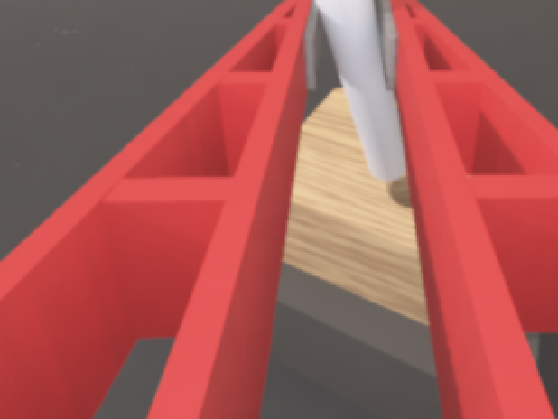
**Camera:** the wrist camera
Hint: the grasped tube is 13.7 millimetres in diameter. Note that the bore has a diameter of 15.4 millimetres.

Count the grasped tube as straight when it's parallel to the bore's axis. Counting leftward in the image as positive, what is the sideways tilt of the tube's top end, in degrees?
9.1°

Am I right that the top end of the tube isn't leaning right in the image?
Yes

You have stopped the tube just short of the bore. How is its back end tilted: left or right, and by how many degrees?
Left, 9.1°

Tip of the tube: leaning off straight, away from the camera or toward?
Away

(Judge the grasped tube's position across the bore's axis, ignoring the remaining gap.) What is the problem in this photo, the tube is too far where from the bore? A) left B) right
A

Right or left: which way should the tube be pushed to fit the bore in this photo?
It should be pushed to the right.

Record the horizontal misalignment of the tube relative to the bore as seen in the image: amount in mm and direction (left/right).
8.5 mm left
